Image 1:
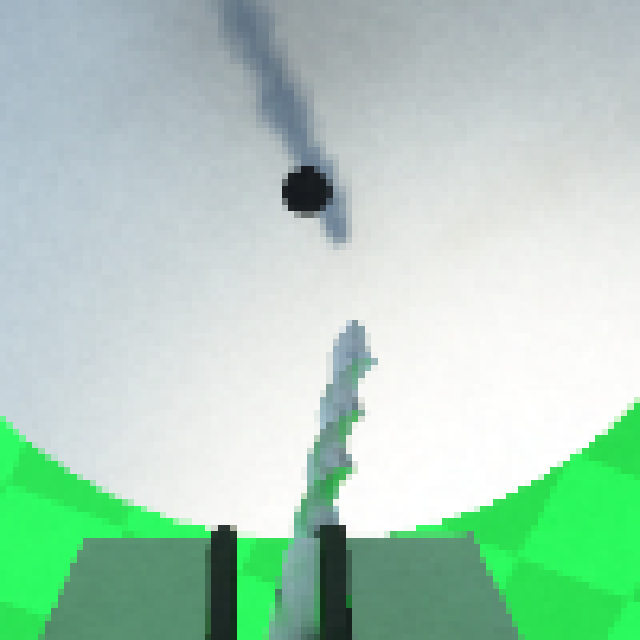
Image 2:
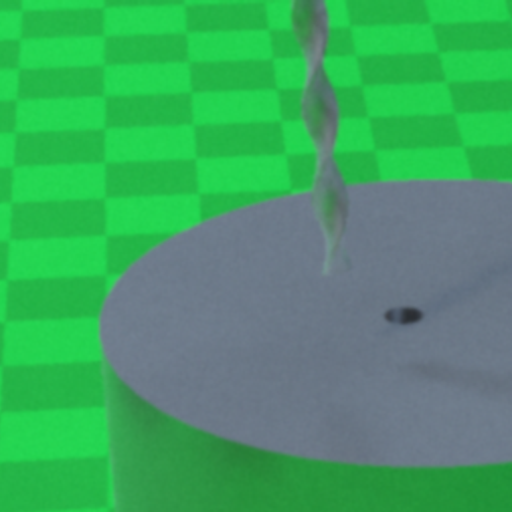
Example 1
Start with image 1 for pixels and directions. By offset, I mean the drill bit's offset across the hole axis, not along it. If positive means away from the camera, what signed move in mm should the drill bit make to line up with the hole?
-9 mm

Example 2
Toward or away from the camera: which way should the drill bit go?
Toward the camera

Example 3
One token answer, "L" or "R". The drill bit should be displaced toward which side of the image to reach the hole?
L

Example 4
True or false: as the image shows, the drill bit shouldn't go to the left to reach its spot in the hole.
False

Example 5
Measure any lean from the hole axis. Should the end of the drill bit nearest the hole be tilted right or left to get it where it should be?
left

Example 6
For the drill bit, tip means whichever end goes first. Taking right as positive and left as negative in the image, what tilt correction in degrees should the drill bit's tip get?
-6.7°
